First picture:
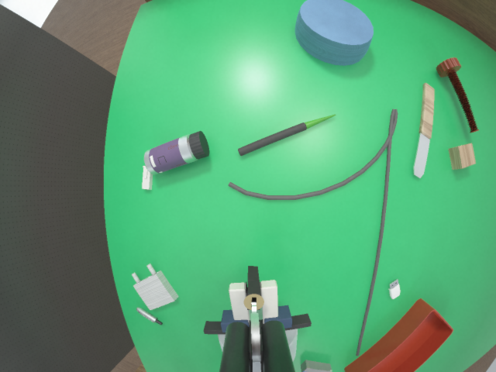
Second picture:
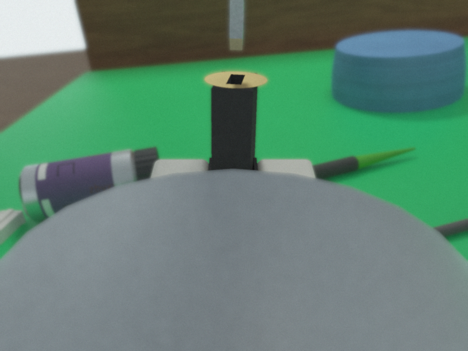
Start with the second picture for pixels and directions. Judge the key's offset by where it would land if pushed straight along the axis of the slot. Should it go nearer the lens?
Yes
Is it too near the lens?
No
